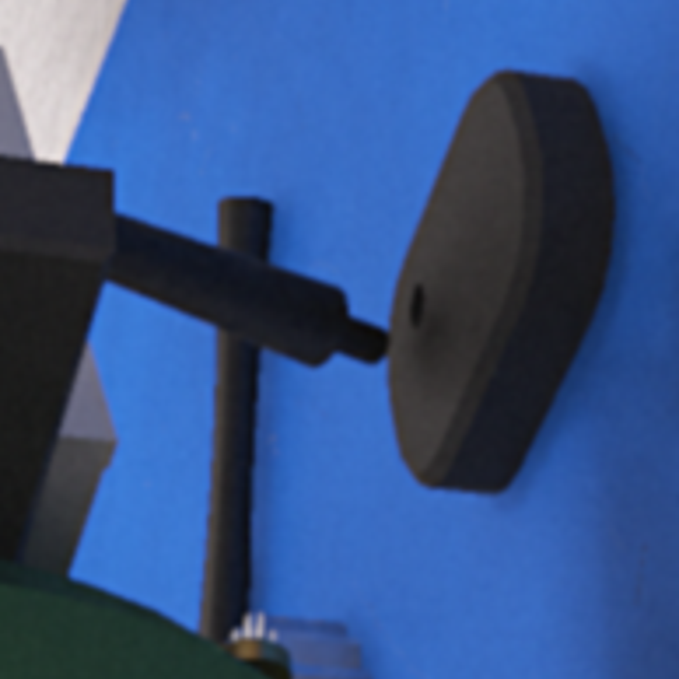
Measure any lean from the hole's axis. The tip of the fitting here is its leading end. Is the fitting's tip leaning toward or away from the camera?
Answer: It's leaning away from the camera.
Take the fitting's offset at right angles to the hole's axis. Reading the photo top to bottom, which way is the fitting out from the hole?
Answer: Toward the bottom
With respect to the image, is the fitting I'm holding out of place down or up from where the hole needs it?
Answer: down
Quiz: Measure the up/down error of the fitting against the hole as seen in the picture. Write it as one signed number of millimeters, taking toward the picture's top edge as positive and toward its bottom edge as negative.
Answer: -4.1 mm
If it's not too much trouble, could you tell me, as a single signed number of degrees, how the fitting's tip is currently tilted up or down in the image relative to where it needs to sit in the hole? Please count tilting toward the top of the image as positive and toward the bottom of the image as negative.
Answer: -12°
